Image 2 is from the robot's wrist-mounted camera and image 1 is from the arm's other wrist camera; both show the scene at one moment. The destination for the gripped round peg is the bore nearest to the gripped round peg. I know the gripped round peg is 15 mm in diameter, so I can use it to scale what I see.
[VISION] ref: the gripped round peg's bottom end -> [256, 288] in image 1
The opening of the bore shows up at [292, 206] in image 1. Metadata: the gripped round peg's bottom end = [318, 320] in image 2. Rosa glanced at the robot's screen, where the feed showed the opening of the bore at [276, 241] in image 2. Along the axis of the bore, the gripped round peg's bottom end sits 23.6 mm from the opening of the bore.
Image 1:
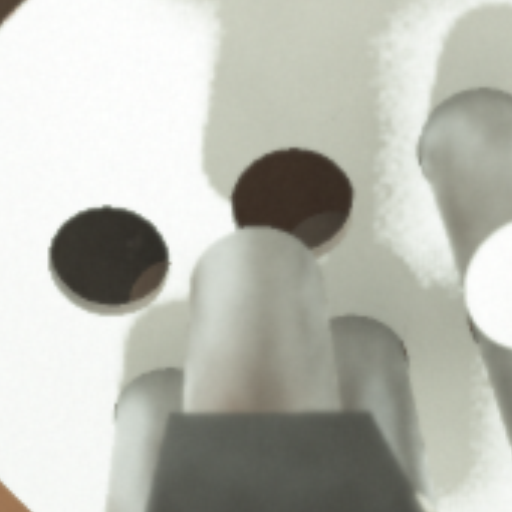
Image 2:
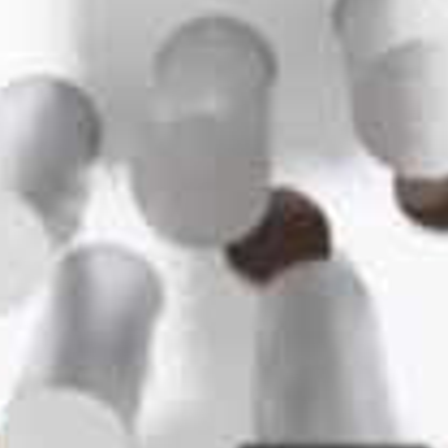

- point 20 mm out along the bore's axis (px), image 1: [300, 274]
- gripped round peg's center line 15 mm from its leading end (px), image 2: [321, 382]
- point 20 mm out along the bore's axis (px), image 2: [275, 306]
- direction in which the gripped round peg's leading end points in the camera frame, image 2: [0.00, -0.24, 0.97]
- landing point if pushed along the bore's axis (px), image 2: [313, 241]
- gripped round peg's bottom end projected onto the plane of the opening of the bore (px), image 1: [252, 206]
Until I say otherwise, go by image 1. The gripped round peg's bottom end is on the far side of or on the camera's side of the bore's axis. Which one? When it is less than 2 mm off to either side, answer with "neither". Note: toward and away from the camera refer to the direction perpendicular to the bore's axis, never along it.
neither
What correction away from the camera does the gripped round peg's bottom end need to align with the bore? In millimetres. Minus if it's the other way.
0.5
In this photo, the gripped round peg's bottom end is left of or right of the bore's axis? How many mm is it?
5.0 mm left
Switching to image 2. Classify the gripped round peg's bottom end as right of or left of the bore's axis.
right
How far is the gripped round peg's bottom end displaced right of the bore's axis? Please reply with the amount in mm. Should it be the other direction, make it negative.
5.0
